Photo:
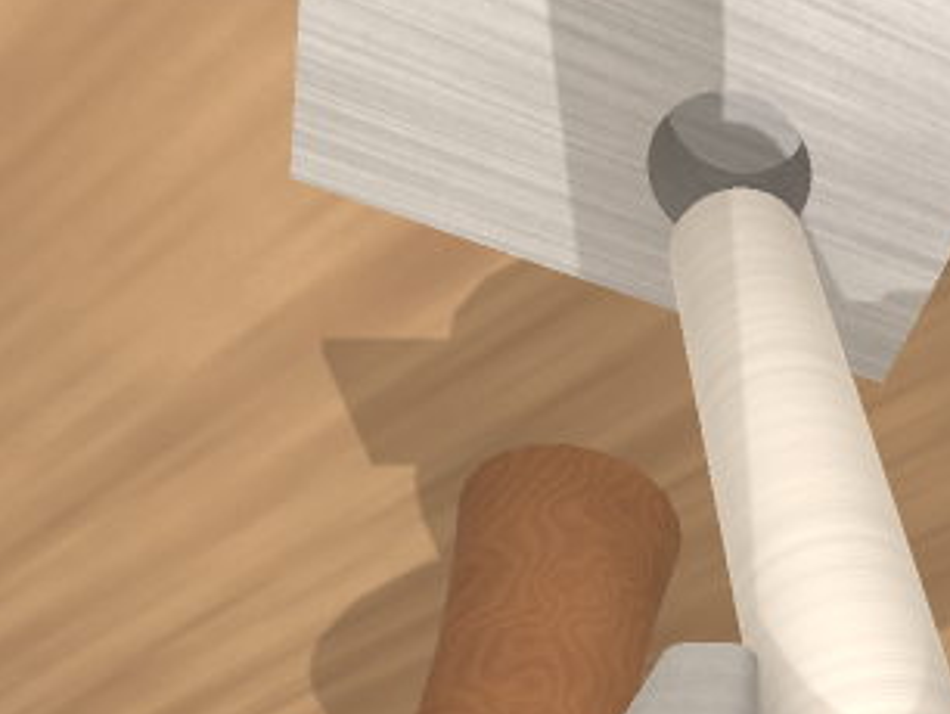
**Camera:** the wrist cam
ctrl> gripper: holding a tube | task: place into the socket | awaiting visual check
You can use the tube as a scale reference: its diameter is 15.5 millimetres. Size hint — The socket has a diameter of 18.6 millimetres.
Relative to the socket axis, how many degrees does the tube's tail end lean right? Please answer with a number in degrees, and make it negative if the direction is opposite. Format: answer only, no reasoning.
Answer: 12

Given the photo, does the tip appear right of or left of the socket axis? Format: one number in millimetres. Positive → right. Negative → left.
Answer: 2.0

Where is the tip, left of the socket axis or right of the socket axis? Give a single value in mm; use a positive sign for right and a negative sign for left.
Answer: 2.0

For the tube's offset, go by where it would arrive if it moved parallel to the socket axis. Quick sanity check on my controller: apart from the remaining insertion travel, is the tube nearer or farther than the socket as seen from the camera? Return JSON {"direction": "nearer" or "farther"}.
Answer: {"direction": "farther"}

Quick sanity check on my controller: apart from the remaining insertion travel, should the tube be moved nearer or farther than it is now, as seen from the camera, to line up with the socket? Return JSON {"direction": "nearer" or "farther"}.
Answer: {"direction": "nearer"}
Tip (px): [738, 253]
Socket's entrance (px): [729, 174]
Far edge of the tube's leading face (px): [730, 312]
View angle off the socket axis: 27°
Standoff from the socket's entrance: 8.5 mm
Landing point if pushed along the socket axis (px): [742, 214]
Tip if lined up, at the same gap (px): [724, 211]
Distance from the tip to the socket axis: 5.0 mm
